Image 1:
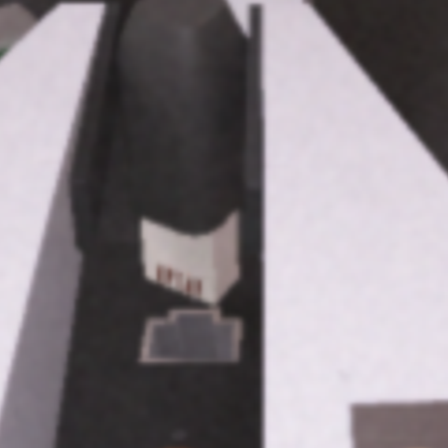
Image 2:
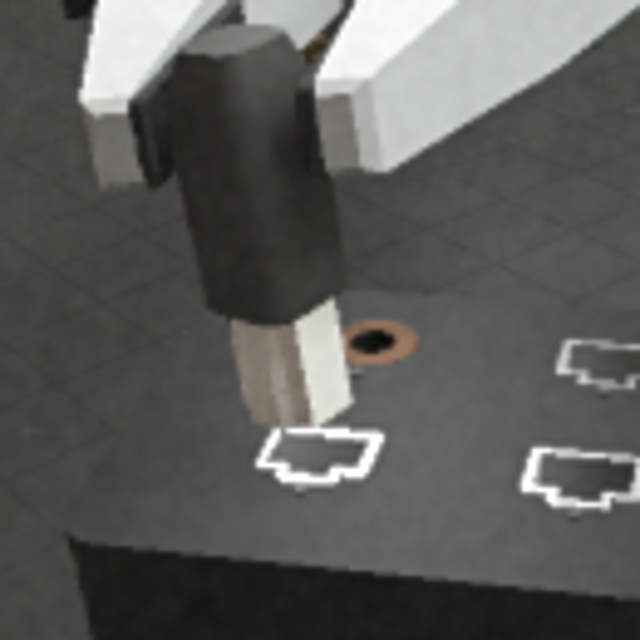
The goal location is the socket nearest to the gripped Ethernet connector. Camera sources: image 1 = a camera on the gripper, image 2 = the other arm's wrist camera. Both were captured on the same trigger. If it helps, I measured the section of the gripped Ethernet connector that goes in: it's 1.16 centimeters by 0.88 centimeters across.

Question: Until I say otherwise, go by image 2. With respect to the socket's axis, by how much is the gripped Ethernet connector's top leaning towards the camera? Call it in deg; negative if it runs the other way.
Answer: -2.0

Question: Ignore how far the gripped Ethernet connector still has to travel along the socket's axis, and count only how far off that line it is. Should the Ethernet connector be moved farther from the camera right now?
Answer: Yes

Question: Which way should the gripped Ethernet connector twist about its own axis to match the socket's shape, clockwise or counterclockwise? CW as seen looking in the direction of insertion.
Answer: Counterclockwise

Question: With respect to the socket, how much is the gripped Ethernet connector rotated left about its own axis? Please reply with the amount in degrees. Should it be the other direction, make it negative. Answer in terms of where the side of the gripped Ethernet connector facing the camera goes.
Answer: 26.1

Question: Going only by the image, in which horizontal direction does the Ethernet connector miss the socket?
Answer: Leftward
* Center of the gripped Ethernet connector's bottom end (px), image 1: (191, 278)
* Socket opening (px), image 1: (191, 340)
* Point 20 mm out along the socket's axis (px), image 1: (175, 239)
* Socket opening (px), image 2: (319, 450)
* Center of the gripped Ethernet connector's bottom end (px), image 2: (298, 405)
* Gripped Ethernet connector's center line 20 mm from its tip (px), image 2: (270, 256)
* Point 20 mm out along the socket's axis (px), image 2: (305, 311)
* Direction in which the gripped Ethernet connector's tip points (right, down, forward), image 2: [0.10, 0.79, 0.61]
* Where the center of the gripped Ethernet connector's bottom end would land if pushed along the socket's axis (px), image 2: (305, 467)
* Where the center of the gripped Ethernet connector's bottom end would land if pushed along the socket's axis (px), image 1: (198, 322)
